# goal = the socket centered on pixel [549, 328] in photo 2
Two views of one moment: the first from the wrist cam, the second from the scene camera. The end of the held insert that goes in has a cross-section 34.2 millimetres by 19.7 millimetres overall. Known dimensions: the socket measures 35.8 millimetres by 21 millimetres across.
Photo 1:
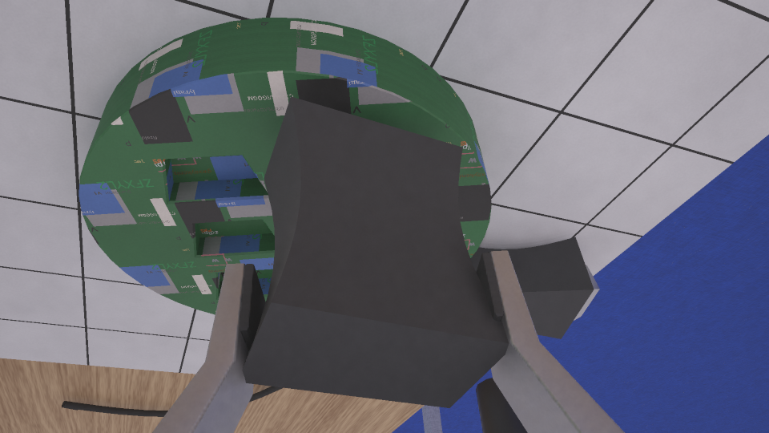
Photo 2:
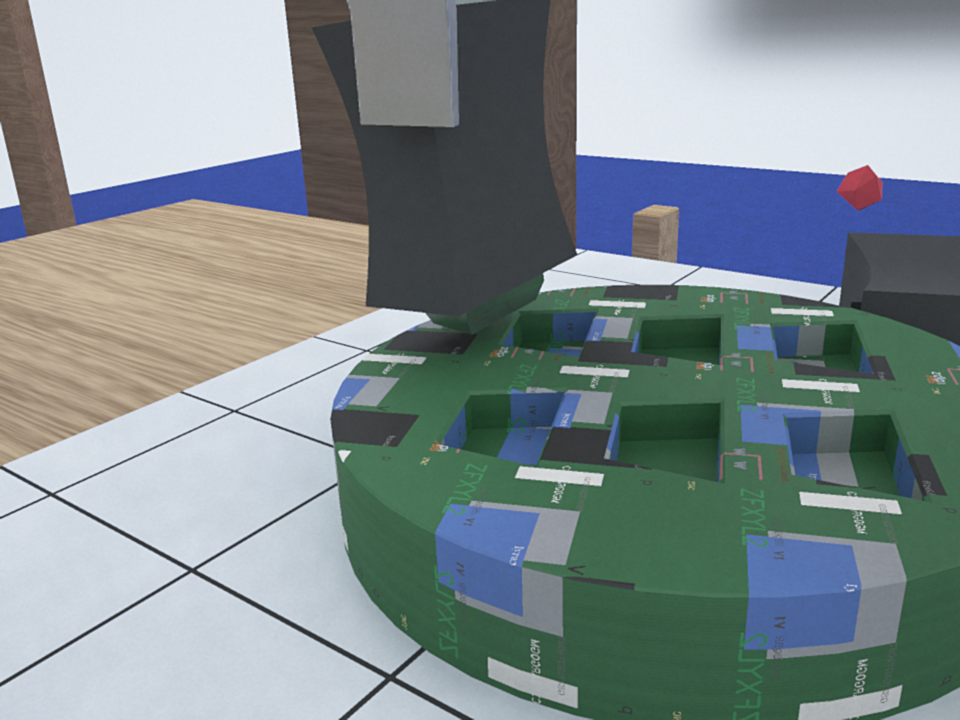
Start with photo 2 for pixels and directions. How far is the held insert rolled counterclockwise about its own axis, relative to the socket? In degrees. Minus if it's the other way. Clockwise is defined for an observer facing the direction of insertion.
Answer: -23
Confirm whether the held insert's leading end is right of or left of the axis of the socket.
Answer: left
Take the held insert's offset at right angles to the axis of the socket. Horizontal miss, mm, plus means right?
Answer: -18.4 mm
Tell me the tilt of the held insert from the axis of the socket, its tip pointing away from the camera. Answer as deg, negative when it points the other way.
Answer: -1
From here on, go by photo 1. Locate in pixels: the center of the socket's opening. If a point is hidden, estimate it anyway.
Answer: [375, 170]
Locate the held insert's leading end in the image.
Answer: [361, 143]
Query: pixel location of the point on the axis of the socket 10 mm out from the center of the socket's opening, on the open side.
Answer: [376, 192]
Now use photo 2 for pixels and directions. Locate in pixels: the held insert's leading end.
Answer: [480, 313]
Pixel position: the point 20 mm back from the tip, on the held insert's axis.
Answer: [470, 241]
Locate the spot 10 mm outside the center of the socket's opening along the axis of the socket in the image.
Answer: [549, 293]
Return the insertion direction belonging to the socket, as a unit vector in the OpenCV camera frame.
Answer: [0.04, 0.93, 0.38]
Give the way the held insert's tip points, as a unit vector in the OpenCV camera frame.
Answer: [0.14, 0.93, 0.35]
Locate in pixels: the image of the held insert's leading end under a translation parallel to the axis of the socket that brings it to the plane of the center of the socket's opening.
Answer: [481, 330]
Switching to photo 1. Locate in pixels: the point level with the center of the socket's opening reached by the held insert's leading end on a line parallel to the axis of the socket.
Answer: [360, 132]
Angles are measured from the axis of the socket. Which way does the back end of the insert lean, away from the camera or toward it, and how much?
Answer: Toward the camera, 6 degrees.
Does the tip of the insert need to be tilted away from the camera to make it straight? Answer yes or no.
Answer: no
